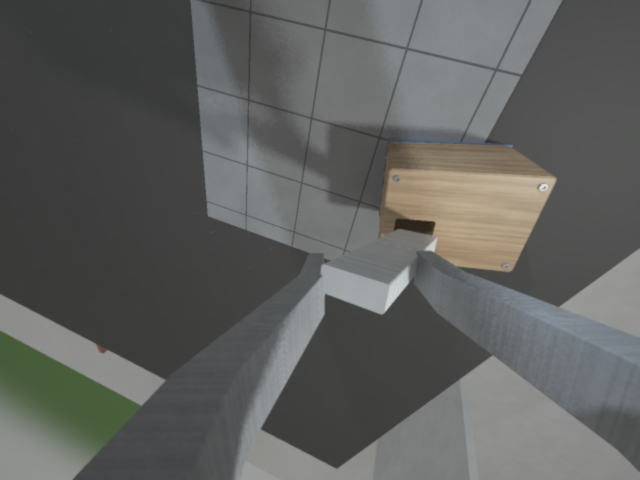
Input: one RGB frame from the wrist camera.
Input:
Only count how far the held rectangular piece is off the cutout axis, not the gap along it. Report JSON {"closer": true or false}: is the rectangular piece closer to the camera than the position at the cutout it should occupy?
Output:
{"closer": false}
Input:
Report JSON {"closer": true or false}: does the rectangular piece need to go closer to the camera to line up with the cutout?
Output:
{"closer": true}
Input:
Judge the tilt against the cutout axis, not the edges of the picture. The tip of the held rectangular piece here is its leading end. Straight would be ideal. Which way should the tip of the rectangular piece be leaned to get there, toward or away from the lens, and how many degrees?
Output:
Toward the lens, 25°
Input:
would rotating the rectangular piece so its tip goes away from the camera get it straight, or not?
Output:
no
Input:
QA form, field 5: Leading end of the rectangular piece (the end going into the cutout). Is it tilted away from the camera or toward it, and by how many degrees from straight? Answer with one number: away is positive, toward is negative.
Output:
25°
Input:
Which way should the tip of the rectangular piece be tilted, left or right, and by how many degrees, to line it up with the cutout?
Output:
Left, 13 degrees
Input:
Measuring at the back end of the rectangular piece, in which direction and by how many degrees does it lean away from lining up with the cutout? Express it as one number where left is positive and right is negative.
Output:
+13°
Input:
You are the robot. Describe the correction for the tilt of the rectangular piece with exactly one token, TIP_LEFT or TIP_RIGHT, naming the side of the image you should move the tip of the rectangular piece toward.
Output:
TIP_LEFT
